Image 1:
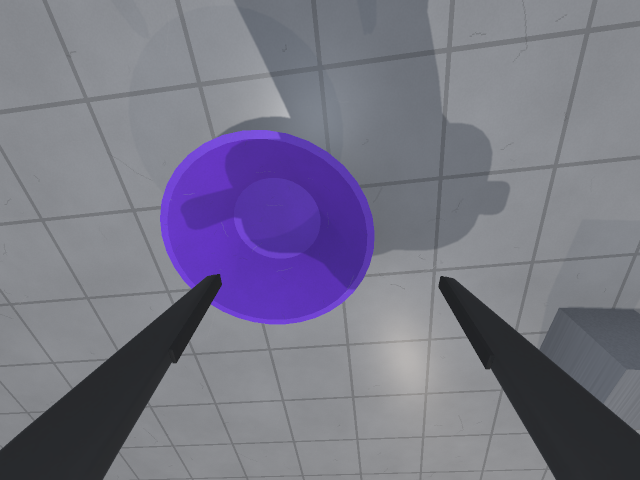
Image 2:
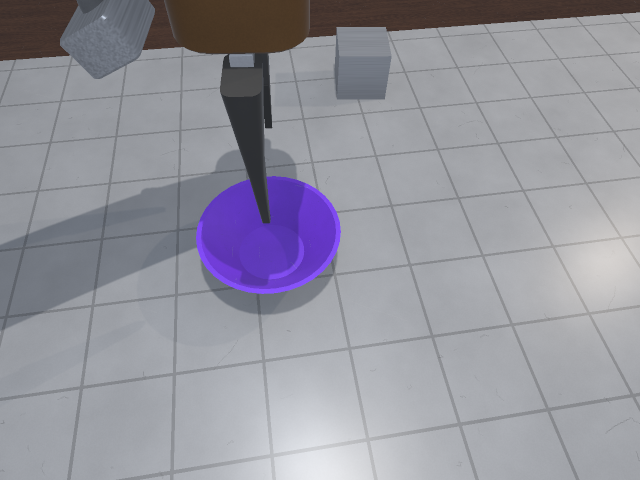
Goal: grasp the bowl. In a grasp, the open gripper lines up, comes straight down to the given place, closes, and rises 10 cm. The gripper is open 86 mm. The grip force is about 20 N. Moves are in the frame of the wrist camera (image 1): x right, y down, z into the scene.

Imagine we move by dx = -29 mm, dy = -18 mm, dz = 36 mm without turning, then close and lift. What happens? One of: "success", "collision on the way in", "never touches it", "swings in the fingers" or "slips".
collision on the way in

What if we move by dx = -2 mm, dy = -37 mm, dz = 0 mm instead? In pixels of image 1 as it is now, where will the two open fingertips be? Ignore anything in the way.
(215, 186) and (433, 186)

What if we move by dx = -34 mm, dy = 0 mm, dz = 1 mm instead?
(139, 278) and (352, 280)

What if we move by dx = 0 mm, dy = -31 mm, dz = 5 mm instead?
(225, 202) and (434, 203)

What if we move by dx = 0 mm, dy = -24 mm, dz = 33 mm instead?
(243, 224) and (412, 224)
